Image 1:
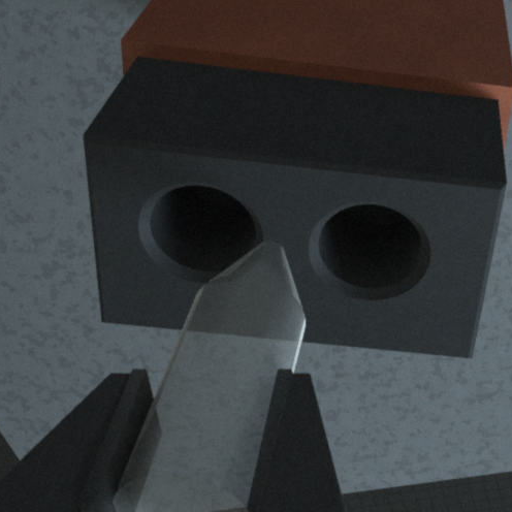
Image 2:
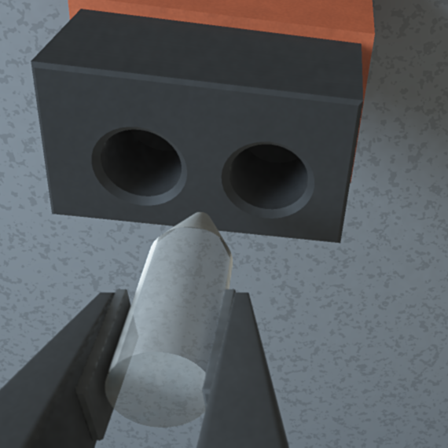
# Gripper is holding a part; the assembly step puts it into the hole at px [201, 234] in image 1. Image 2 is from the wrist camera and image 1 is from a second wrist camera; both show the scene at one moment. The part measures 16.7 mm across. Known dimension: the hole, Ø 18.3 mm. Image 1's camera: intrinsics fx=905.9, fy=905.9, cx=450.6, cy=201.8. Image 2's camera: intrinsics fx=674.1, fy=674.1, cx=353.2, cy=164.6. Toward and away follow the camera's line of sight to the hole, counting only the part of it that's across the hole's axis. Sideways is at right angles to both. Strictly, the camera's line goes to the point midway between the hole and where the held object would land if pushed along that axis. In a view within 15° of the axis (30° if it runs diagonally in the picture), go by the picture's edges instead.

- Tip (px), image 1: (271, 250)
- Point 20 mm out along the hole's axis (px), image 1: (171, 309)
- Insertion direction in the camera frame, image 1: [0.00, -0.55, 0.84]
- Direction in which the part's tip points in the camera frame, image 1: [0.06, -0.61, 0.79]
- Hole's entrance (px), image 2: (268, 181)
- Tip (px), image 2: (201, 219)
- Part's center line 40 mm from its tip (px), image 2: (169, 350)
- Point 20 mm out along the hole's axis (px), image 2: (258, 236)
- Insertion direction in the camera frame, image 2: [0.00, -0.55, 0.84]
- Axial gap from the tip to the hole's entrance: 10 mm
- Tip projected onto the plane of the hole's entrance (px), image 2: (208, 194)
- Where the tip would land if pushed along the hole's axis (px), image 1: (280, 217)

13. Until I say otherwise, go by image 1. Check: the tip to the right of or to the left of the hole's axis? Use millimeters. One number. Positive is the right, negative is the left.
12

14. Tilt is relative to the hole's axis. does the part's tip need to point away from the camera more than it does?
yes

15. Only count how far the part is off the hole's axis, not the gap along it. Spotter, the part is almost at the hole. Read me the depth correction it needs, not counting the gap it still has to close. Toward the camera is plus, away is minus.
-9 mm

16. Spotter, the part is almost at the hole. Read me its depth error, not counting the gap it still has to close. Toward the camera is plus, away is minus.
+9 mm

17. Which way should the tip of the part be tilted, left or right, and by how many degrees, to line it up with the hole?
Left, 2 degrees
